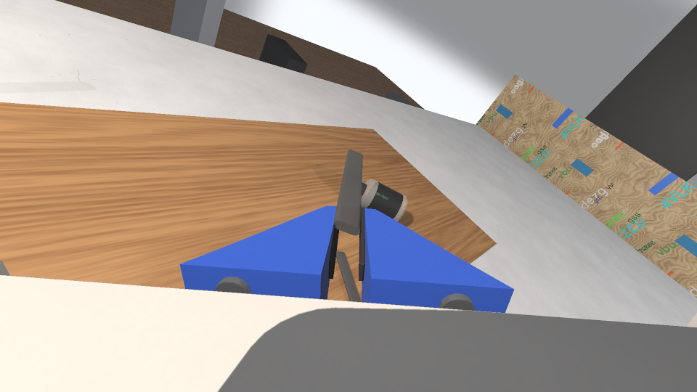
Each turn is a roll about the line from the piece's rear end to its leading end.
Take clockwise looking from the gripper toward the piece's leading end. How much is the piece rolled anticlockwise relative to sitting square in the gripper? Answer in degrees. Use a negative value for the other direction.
-18

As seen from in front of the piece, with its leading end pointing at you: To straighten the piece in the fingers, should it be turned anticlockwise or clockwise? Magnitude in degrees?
18° clockwise

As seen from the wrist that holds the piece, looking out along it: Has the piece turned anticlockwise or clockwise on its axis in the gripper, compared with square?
clockwise

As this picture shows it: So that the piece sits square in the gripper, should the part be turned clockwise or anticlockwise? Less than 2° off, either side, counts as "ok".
anticlockwise
